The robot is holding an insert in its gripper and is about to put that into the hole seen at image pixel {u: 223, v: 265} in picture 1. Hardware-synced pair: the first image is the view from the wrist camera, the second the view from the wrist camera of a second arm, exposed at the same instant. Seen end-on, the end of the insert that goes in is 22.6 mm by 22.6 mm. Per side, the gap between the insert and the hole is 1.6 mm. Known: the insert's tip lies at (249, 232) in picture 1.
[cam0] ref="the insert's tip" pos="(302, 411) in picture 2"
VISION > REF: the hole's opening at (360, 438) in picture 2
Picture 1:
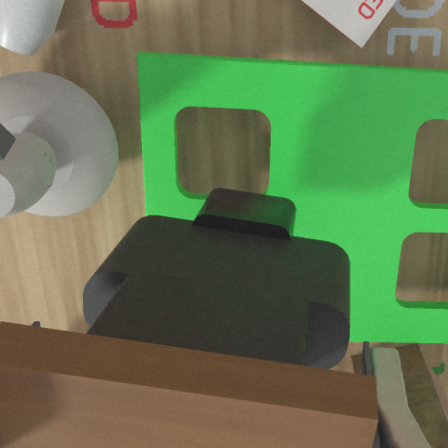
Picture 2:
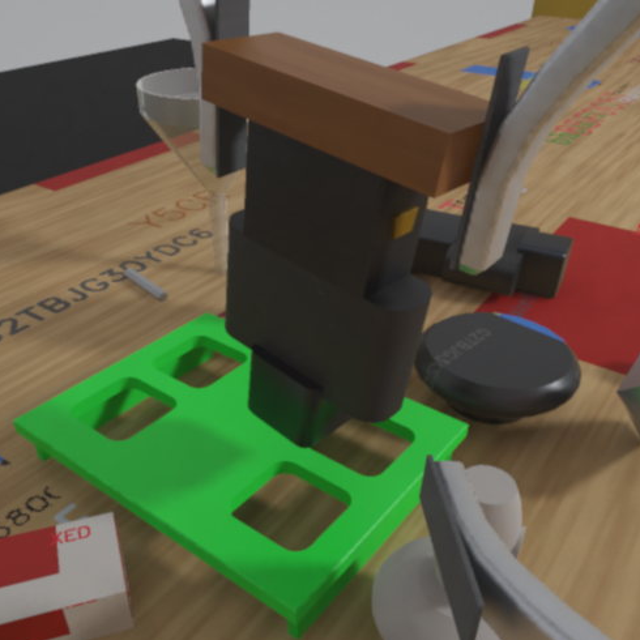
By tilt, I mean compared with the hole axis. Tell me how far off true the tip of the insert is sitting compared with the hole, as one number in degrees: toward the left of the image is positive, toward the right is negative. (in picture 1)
-6°

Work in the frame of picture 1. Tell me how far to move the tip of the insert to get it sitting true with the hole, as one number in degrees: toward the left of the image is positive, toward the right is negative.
6°

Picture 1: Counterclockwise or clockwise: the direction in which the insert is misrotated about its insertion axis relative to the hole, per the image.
clockwise

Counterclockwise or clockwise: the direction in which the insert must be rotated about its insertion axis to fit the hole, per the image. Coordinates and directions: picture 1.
counterclockwise

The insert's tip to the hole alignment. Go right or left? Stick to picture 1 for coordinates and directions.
left

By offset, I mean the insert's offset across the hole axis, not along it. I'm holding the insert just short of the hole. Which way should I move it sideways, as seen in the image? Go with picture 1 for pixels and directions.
Left.

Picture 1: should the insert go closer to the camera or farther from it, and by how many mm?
farther from the camera, 18.6 mm

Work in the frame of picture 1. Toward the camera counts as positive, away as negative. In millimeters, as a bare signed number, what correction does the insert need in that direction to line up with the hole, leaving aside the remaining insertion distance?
-18.6

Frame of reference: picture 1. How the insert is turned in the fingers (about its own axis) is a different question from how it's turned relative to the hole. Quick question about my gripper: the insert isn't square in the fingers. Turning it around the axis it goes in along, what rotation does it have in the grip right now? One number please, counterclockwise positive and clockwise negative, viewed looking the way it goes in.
-5°

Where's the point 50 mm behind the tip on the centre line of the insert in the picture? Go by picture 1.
(213, 330)

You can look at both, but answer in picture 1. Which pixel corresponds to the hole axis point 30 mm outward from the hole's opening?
(215, 315)

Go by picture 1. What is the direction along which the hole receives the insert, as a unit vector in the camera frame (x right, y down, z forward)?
[-0.07, -0.45, 0.89]

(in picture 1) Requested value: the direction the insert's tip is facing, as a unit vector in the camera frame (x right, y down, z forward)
[0.04, -0.45, 0.89]

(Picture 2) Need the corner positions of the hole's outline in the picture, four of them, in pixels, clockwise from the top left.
(298, 442), (349, 400), (421, 433), (374, 481)

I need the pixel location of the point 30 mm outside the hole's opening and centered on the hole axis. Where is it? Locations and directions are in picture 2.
(368, 351)

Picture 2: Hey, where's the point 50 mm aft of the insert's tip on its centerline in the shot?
(326, 240)

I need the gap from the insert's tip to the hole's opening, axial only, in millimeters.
17.1 mm

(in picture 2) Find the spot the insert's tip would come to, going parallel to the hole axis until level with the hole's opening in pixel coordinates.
(301, 459)

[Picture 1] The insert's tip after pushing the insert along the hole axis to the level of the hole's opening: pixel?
(251, 209)

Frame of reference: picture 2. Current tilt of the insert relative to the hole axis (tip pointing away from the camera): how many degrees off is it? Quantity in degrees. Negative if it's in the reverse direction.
3
